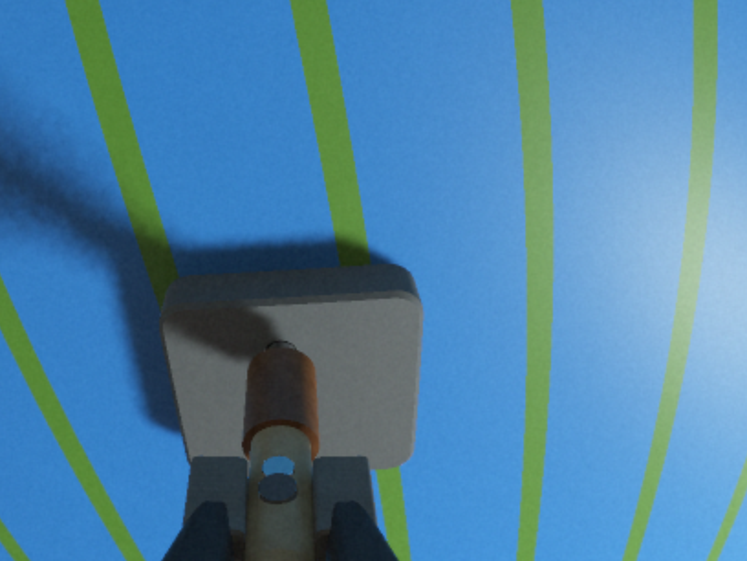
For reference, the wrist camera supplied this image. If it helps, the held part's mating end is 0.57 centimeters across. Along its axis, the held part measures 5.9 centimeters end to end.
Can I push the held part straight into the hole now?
Yes. It's lined up and straight, so guide it straight in.
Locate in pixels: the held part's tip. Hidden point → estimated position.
(281, 353)
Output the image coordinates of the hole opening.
(280, 354)
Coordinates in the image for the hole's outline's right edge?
(297, 354)
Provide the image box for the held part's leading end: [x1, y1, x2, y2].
[266, 341, 296, 365]
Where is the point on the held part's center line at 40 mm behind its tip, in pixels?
(280, 525)
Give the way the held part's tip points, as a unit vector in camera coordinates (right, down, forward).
[0.01, -0.42, 0.91]
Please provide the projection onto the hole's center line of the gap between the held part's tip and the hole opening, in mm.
0.2 mm
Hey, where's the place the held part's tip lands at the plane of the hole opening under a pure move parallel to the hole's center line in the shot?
(281, 352)
